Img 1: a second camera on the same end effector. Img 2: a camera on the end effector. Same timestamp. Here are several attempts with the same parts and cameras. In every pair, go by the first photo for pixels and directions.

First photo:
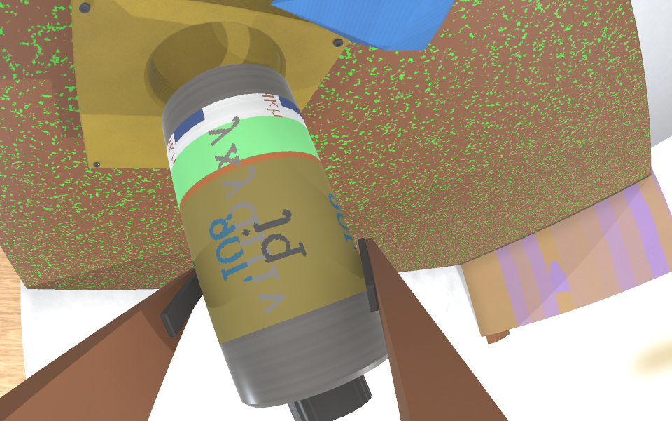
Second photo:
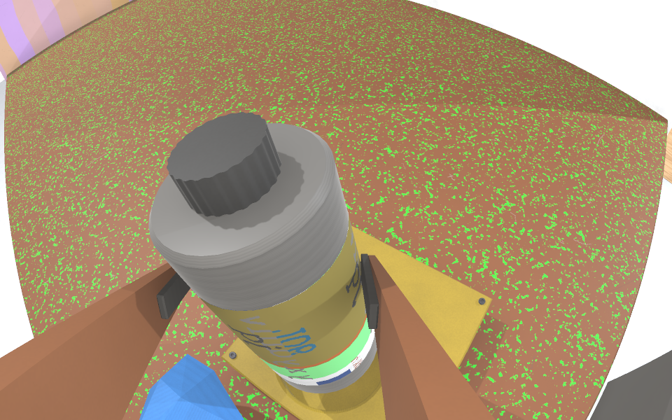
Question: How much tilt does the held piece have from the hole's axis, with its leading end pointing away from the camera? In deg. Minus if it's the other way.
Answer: -2
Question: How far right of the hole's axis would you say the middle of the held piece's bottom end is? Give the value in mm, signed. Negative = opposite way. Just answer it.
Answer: +4
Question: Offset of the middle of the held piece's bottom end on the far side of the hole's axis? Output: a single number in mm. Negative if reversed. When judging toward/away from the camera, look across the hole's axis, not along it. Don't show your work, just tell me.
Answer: +3
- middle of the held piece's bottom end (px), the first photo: (226, 107)
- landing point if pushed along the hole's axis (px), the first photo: (224, 81)

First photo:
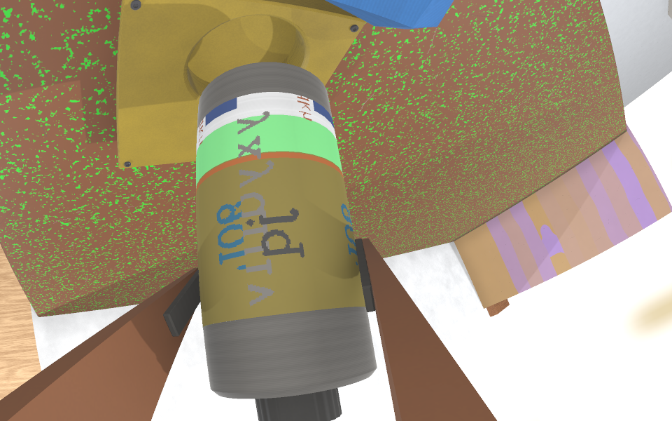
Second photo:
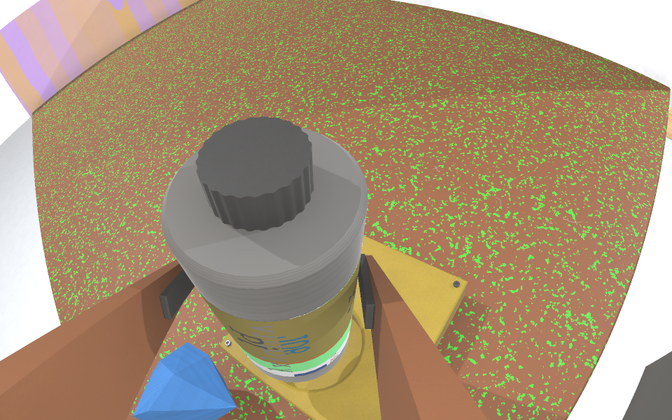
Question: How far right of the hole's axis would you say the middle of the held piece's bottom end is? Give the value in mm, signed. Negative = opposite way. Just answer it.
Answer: +1
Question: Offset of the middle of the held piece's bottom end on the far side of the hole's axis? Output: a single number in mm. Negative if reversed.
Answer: -4
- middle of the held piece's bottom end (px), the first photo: (263, 104)
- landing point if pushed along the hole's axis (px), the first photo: (248, 60)

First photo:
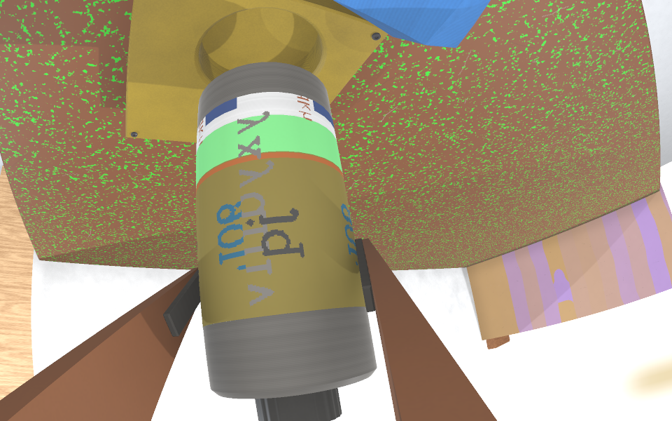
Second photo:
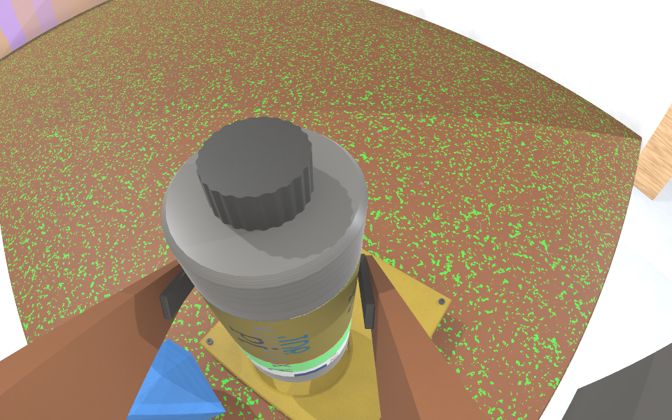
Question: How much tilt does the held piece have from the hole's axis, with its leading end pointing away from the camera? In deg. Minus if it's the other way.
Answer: 0
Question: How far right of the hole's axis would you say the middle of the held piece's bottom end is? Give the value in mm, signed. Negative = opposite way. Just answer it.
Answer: 0
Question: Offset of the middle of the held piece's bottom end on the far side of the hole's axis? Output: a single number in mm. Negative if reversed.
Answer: 0
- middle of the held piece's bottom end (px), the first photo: (263, 104)
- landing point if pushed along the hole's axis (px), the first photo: (260, 59)

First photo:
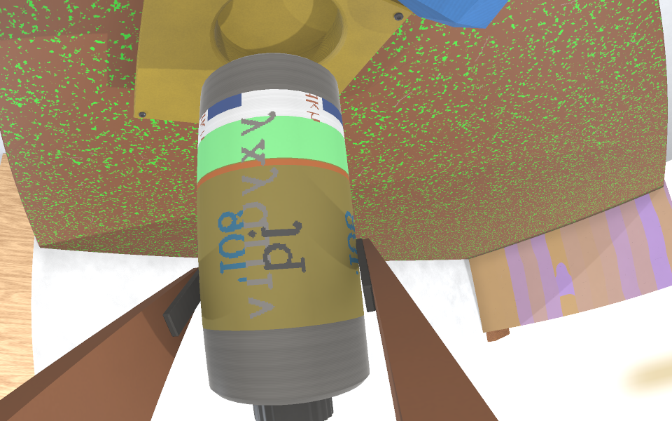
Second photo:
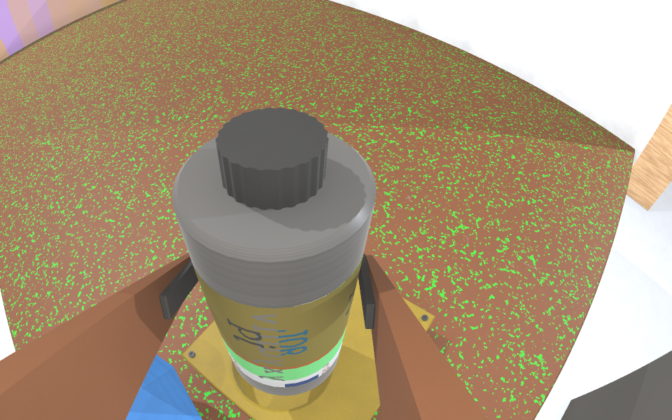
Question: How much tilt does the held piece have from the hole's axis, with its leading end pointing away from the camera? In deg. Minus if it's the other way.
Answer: -6
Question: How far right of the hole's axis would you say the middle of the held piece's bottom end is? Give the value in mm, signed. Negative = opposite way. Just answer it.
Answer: -6
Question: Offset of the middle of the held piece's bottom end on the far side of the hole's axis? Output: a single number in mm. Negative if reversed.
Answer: +1
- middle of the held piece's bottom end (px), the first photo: (269, 92)
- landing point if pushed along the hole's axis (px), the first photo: (266, 39)
